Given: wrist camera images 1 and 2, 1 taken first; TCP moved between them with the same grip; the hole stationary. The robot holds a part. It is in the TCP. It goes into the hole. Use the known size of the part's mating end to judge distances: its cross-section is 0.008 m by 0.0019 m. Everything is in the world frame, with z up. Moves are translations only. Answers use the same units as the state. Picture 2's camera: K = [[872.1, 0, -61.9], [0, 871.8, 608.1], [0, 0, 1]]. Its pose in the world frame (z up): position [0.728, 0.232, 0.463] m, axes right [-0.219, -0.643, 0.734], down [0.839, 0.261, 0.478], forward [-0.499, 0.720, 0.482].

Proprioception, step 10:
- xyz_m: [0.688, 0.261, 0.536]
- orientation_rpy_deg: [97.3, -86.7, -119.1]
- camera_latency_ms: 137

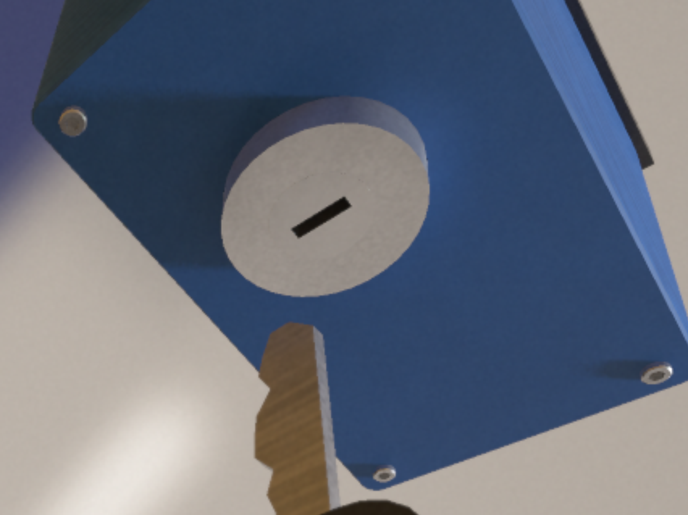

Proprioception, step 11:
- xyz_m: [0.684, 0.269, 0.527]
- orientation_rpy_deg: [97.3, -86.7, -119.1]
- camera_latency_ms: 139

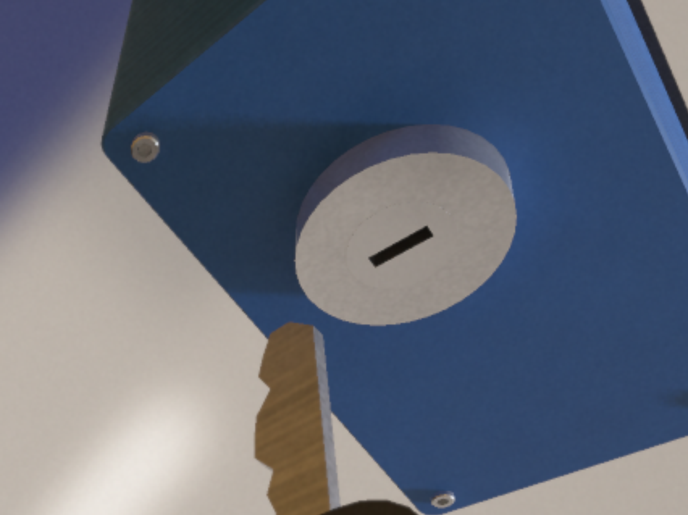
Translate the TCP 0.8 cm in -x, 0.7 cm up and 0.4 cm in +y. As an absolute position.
[0.676, 0.273, 0.534]
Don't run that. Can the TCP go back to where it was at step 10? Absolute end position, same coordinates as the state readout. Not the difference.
[0.688, 0.261, 0.536]
